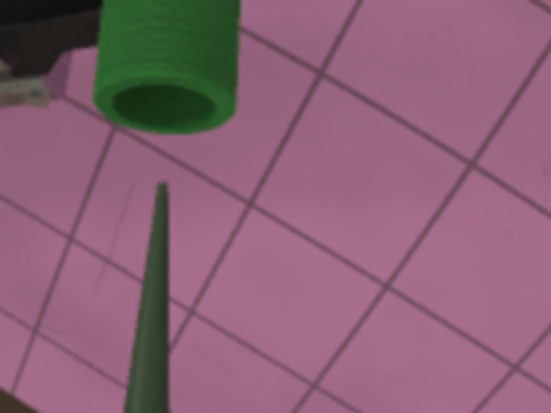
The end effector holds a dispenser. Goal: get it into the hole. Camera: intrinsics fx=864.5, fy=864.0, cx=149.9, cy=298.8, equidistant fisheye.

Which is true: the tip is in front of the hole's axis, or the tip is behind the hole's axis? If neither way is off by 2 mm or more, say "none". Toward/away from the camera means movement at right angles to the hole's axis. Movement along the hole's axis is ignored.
in front
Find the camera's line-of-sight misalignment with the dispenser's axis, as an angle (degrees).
73 degrees
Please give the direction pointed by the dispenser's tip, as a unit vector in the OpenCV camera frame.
[0.07, -0.99, 0.15]
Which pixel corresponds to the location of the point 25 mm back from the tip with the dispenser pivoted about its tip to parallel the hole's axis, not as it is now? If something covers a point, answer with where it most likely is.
(145, 409)
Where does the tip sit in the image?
(163, 183)
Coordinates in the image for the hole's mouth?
(163, 107)
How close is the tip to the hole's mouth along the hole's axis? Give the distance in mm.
11.5 mm
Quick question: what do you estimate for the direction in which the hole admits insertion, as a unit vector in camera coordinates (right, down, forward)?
[0.08, -0.97, 0.21]
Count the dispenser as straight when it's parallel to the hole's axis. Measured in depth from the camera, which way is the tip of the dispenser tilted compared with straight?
Toward the camera
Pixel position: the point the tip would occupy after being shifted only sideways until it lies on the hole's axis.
(156, 197)
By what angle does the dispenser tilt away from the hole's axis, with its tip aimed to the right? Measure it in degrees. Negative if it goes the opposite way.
0
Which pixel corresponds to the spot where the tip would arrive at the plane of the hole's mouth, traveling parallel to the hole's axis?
(170, 90)
